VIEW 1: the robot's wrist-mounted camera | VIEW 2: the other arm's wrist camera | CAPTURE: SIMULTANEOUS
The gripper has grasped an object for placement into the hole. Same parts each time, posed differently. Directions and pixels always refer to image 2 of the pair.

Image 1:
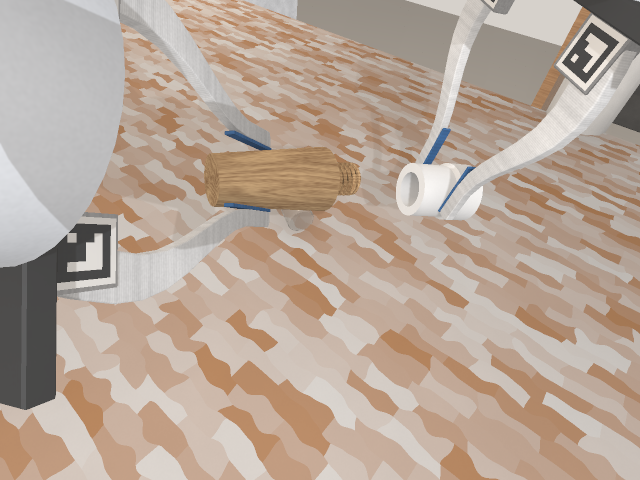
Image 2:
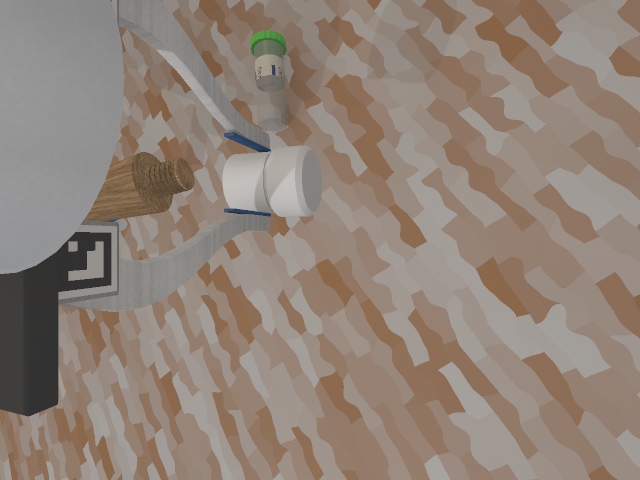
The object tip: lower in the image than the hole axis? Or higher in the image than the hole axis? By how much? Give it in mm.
higher, 6.0 mm

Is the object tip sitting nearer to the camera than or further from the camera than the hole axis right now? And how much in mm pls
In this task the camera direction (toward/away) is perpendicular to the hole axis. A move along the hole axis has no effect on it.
further, 2.7 mm
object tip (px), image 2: (185, 173)
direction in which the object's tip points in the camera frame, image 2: [0.96, -0.21, -0.20]
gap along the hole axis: 29.1 mm

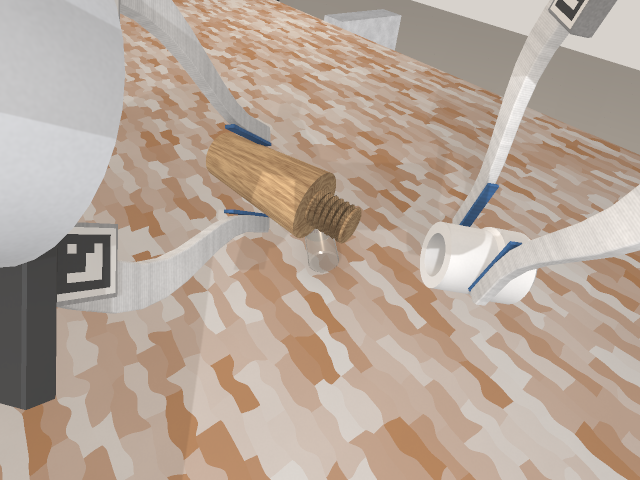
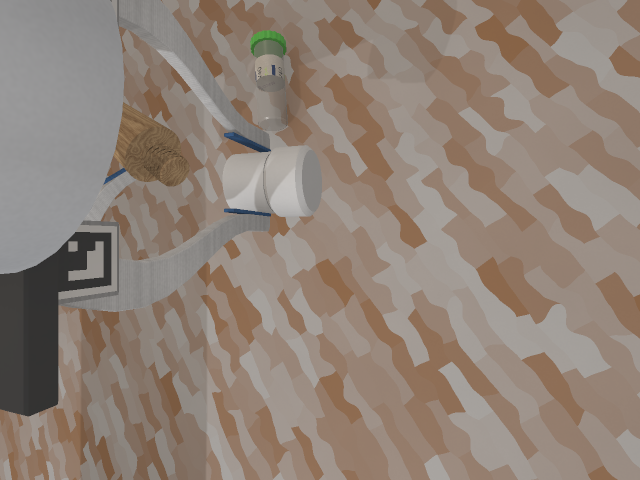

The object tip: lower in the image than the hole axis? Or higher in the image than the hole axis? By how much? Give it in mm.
higher, 6.7 mm
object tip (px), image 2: (175, 172)
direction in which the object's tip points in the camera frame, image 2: [0.74, 0.56, -0.37]
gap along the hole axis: 33.2 mm

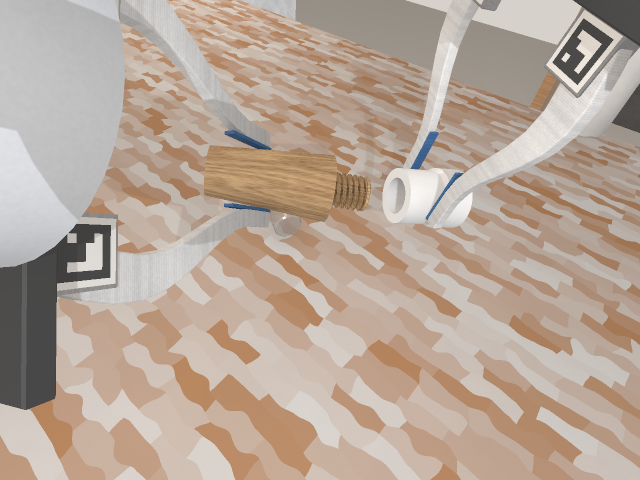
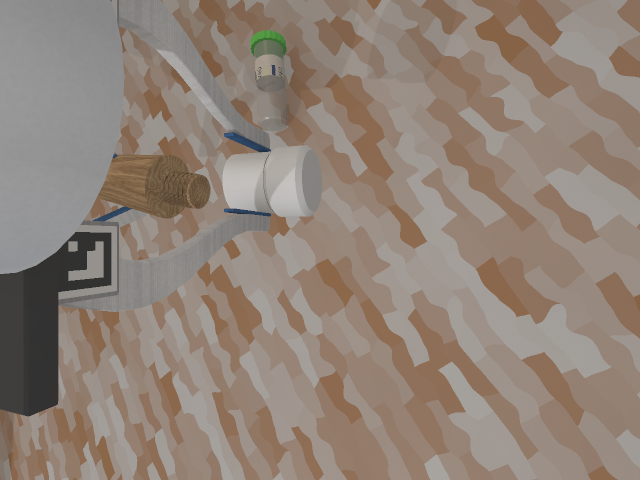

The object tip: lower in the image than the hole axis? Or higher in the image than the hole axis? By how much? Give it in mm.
lower, 2.7 mm

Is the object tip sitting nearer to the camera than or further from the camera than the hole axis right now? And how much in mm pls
nearer, 3.2 mm
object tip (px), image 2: (200, 192)
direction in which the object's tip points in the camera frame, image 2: [0.92, 0.17, -0.34]
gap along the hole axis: 18.0 mm
